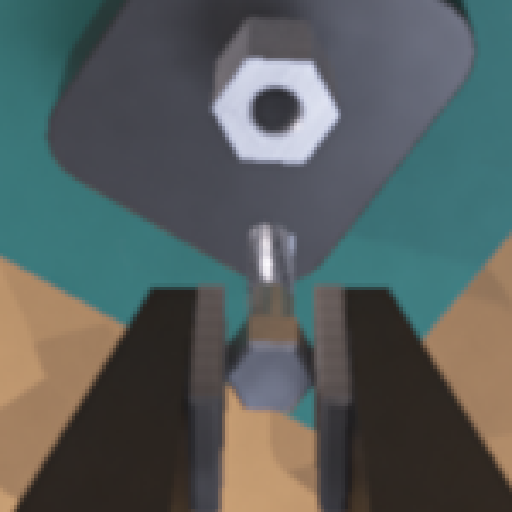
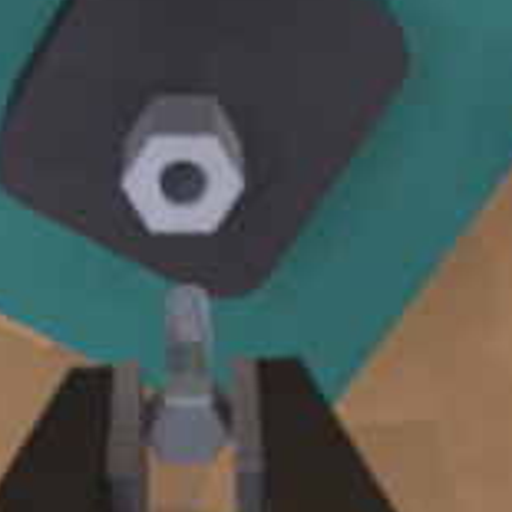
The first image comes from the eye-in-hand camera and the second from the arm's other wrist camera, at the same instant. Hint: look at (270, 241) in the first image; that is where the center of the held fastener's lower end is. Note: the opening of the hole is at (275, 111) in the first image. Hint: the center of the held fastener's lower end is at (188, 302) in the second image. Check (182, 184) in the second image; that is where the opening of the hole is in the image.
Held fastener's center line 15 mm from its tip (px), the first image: (270, 337)
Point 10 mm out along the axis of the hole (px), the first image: (276, 155)
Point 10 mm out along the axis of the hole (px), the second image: (182, 225)
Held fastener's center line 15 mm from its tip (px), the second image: (188, 393)
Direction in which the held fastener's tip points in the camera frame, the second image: [0.00, -0.38, 0.92]
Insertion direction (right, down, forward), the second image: [0.00, -0.38, 0.92]
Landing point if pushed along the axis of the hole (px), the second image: (188, 181)
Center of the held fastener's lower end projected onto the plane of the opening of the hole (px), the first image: (270, 114)

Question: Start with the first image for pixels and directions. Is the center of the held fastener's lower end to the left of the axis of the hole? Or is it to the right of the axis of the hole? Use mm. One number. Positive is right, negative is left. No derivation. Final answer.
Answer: -0.6
